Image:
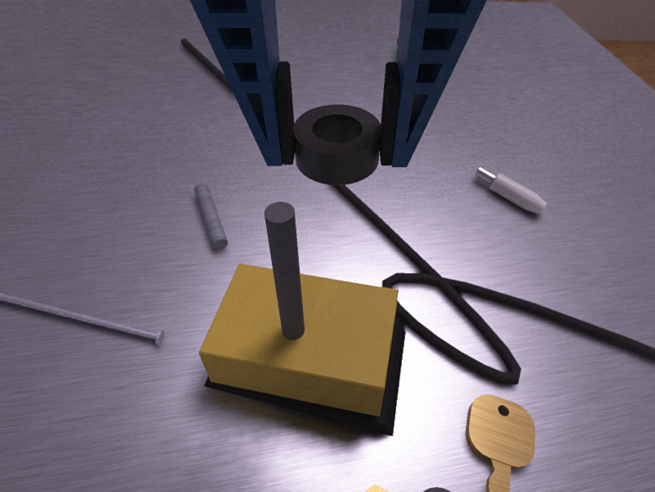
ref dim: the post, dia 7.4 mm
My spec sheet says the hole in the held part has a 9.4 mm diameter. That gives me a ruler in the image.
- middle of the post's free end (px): (279, 212)
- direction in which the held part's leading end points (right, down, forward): [0.01, 0.68, 0.74]
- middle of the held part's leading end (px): (337, 159)
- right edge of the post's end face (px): (294, 211)
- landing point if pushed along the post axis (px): (336, 232)
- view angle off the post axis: 46.8°
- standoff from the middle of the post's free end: 21.0 mm
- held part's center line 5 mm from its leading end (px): (337, 138)
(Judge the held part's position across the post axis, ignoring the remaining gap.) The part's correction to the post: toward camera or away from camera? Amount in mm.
Away from camera, 8.0 mm.
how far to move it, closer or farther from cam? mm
farther, 8.0 mm
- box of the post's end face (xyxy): [264, 201, 294, 222]
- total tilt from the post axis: 0.0°
